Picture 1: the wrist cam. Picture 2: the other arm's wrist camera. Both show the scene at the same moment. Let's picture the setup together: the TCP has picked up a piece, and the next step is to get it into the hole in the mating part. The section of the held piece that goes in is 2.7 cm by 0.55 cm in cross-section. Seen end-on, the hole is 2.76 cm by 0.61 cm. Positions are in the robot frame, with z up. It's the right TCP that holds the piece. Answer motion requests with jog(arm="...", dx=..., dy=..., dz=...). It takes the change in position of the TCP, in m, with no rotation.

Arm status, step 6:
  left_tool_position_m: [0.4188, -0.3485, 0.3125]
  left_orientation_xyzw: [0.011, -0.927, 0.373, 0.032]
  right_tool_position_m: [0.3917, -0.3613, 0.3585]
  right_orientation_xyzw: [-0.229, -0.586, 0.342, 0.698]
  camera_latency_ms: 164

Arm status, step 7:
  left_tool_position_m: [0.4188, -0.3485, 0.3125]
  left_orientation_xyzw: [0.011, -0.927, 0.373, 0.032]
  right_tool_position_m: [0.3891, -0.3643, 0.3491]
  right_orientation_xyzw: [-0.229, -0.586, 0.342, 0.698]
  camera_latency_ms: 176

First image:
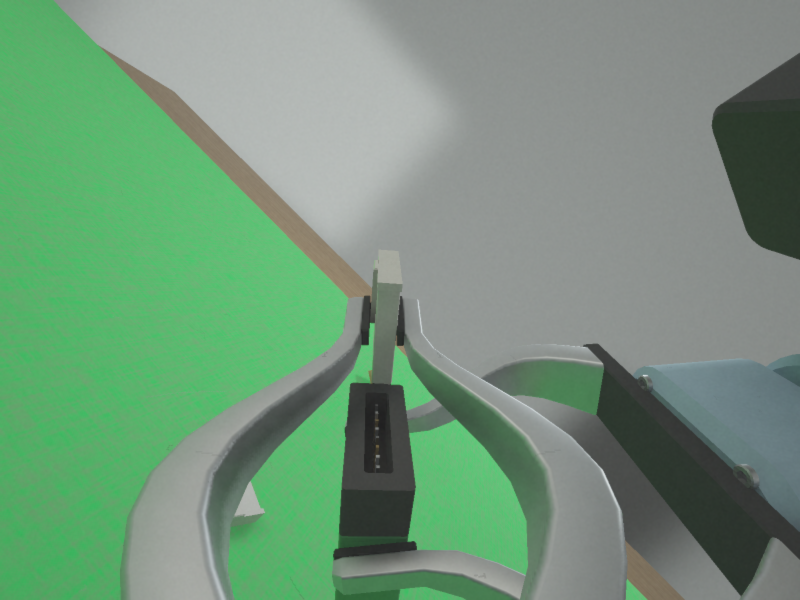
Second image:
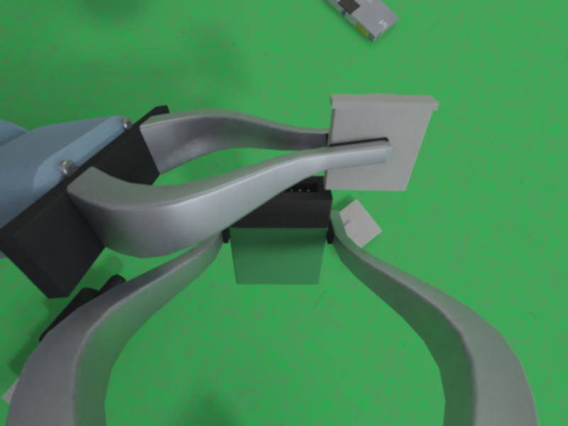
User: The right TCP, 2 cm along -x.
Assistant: jog(arm="right", dx=-0.0200, dy=0.0000, dz=0.0000)

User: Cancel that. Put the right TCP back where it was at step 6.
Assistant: jog(arm="right", dx=0.0026, dy=0.0030, dz=0.0094)
